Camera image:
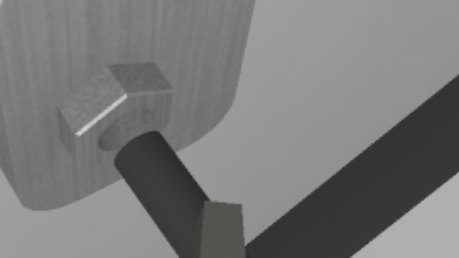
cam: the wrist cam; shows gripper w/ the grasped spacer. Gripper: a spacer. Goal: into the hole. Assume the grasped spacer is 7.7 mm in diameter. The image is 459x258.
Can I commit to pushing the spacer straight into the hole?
Yes. It's lined up and straight, so push it straight in.
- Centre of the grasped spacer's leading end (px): (138, 149)
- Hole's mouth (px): (126, 130)
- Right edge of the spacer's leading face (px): (160, 133)
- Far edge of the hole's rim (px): (134, 141)
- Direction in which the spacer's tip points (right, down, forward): [-0.58, -0.72, 0.37]
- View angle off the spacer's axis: 65 degrees
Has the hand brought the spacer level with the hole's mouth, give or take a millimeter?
No
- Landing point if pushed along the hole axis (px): (125, 131)
